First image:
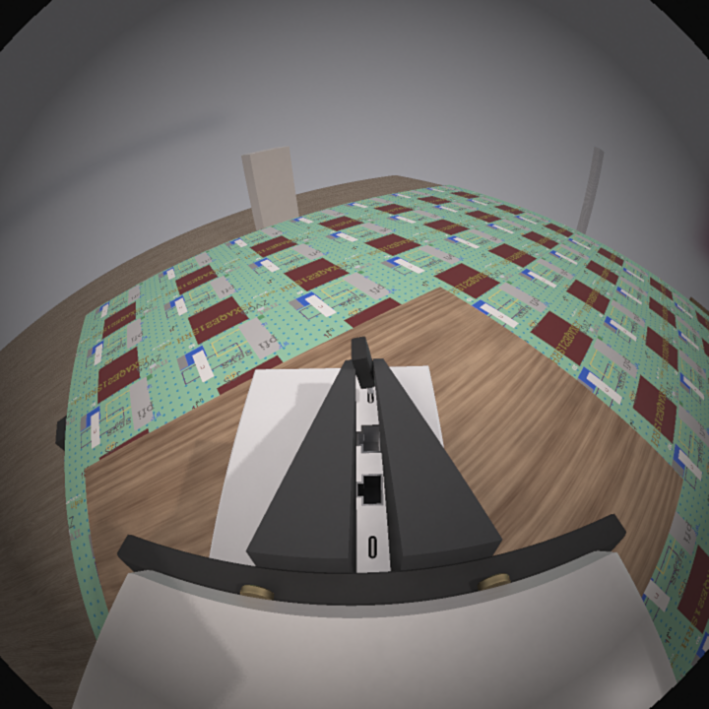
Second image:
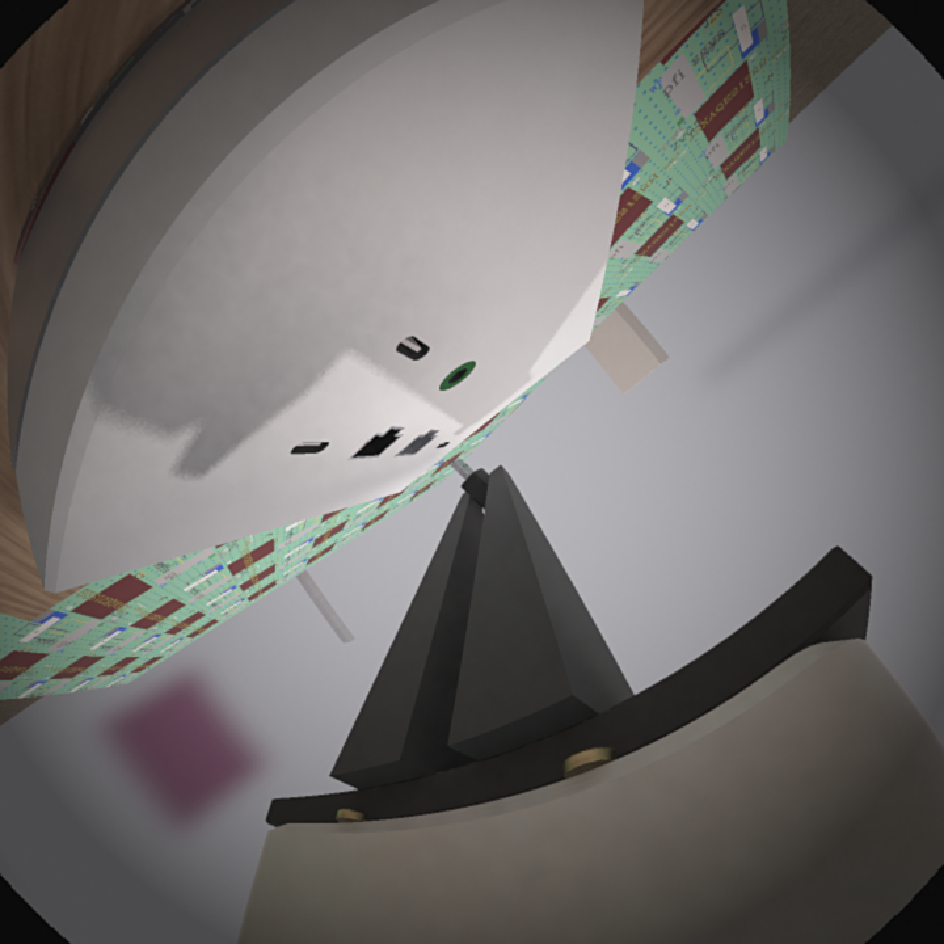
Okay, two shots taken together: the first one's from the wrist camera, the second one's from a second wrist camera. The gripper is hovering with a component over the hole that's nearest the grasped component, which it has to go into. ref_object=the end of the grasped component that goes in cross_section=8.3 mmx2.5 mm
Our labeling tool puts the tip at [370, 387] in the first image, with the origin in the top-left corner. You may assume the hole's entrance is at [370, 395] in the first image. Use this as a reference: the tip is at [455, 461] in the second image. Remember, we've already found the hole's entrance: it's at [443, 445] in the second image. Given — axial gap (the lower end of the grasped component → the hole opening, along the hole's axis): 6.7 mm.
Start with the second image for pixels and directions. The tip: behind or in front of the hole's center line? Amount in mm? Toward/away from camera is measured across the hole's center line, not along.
In front, 0.2 mm

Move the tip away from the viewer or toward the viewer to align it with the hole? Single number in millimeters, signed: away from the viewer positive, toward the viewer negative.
0.2
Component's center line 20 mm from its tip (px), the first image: [361, 356]
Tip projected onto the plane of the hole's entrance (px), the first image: [370, 396]
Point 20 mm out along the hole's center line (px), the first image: [370, 367]

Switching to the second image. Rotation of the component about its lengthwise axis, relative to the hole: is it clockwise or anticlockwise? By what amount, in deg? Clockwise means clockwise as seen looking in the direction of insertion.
Anticlockwise, 2°
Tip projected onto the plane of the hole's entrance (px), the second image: [442, 445]

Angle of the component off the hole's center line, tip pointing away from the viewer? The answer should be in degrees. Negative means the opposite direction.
1

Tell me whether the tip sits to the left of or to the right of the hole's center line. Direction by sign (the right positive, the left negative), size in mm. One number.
0.0
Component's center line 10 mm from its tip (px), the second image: [478, 483]

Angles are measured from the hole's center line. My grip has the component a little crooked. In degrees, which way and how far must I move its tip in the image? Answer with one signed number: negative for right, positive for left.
-10°
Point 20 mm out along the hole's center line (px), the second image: [480, 495]
